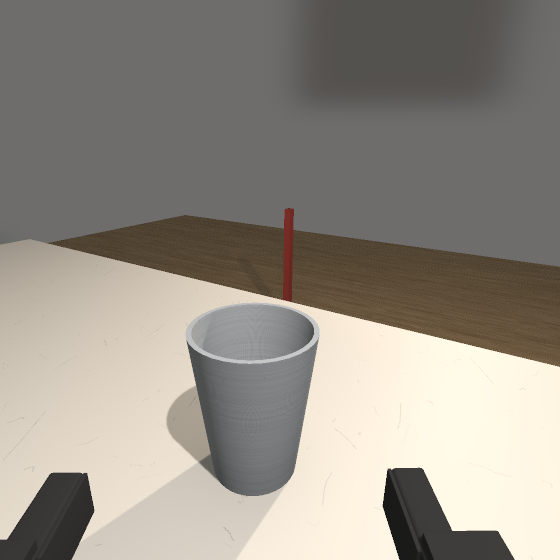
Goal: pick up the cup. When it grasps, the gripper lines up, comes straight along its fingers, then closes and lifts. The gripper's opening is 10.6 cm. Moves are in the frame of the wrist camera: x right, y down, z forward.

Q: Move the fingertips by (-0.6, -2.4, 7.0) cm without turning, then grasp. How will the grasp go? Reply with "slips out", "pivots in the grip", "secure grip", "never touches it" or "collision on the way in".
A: never touches it

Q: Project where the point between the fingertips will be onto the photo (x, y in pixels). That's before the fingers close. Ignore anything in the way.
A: (241, 376)
